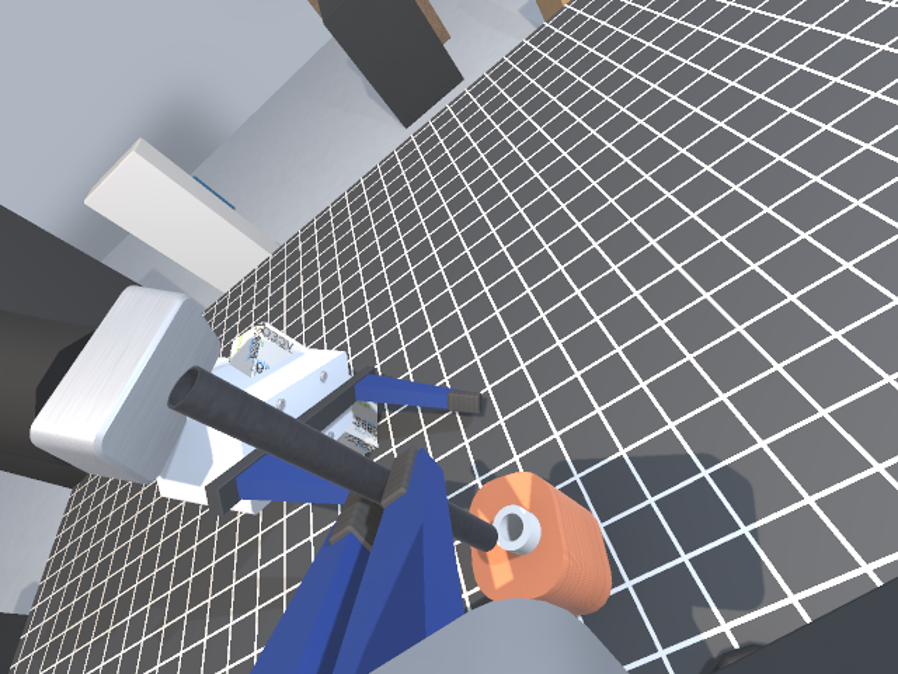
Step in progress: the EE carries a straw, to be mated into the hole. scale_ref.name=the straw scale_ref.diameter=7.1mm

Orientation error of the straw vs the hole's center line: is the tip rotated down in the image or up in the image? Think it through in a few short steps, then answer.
Tip at [486, 537]
50 mm back along its center line: [355, 472]
If it were straight, that would be at [355, 482]
The difference has a component of 8.8 px up in the image
At about 5.44 px/mm, that's 8.8 / 5.44 = 1.6 mm
Its rear end leans asin(1.6 / 50) = 2° that way, so its tip points down in the image
Answer: down
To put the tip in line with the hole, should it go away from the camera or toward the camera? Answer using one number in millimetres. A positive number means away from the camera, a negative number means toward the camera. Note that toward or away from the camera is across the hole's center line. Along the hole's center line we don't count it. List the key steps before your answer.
Tip at [486, 537], hole at [511, 527]
Gap along the axis ≈ 26.9 mm
Pushed straight in, it lands at [531, 556]
Its miss has a component of 28.8 px toward the camera
Scale that way ≈ 2.96 px/mm
Offset = 28.8 / 2.96 = 9.7 mm
Answer: +9.7
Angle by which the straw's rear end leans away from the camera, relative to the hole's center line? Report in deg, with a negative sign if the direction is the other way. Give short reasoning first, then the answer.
If it were straight, the straw would be seen about 32° from end-on
It's seen about 34° from end-on
Its rear end leans 34 - 32 = 2° away from the camera, so its tip points toward the camera
Answer: +2
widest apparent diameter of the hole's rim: 28 px
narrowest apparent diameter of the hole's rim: 24 px
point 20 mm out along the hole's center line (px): [478, 511]
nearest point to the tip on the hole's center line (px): [466, 505]
